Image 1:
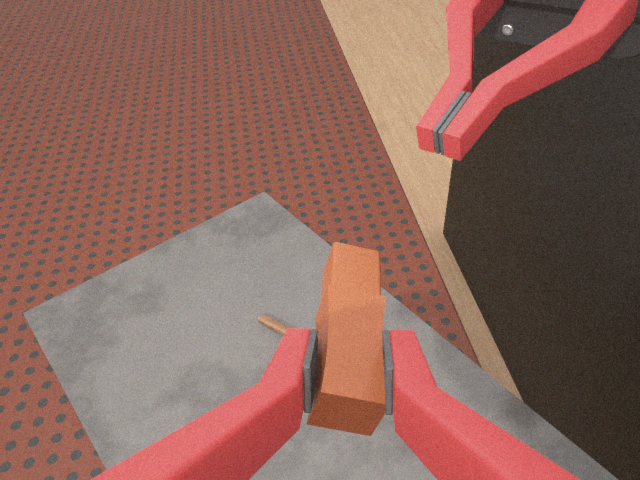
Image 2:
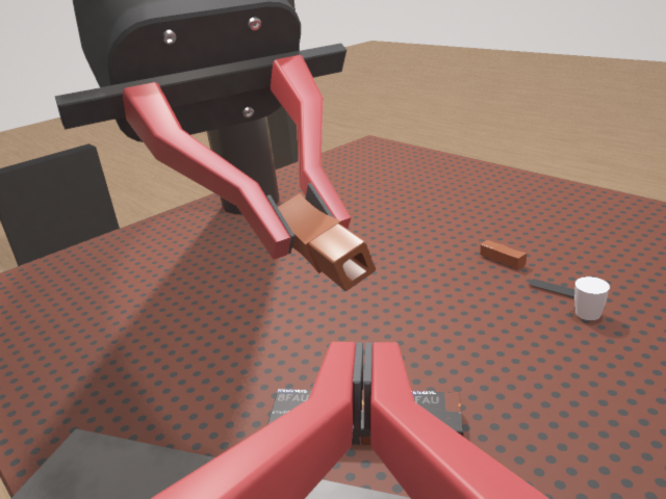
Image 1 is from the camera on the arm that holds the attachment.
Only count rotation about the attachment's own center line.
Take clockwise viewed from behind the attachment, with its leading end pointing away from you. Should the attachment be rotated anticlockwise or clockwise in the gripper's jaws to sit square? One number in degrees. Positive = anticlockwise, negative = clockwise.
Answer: 17

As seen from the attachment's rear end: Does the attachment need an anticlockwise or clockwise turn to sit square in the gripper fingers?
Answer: anticlockwise

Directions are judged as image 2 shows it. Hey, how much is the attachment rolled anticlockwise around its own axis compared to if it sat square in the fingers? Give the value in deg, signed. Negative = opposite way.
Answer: 17

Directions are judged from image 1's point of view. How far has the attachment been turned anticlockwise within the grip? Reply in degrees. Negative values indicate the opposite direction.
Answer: -17
